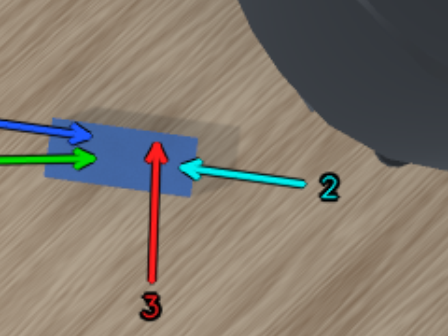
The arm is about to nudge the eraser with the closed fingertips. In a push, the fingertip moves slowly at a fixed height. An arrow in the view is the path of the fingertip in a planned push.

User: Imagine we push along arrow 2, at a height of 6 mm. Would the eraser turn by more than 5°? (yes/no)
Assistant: no
